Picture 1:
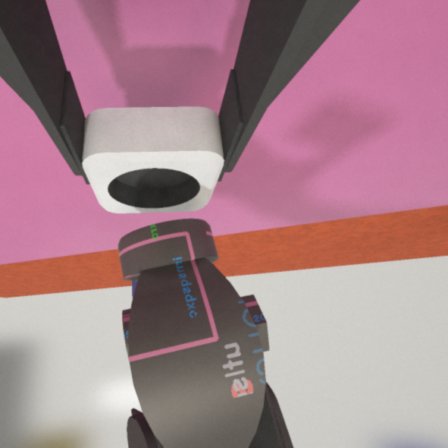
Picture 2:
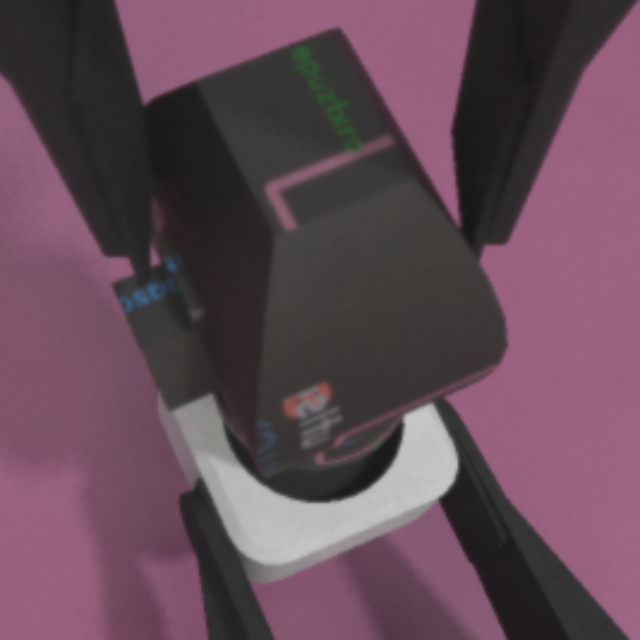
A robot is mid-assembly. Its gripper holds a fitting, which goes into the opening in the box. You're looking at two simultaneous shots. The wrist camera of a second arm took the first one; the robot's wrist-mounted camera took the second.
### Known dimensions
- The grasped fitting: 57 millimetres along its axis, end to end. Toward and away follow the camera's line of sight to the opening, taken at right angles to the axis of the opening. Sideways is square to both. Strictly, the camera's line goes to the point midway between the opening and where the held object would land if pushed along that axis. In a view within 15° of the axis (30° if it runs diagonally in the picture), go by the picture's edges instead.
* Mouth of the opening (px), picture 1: [154, 191]
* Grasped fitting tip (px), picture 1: [163, 233]
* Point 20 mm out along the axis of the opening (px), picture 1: [155, 252]
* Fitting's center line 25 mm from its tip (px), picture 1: [181, 317]
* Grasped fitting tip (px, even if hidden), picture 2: [312, 377]
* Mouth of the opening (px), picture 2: [314, 413]
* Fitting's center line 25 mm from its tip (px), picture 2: [309, 297]
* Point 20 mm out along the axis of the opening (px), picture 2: [339, 361]
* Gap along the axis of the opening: 13.9 mm
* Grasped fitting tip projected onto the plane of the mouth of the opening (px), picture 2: [297, 411]
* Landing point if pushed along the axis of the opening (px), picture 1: [162, 192]
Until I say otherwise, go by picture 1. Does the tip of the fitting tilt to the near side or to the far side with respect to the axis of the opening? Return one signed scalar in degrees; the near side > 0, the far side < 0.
4
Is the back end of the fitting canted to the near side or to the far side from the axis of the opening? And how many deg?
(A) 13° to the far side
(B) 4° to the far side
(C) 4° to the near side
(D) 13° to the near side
B
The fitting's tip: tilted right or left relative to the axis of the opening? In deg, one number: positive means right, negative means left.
-10
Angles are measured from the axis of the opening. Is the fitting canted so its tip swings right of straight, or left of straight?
Left
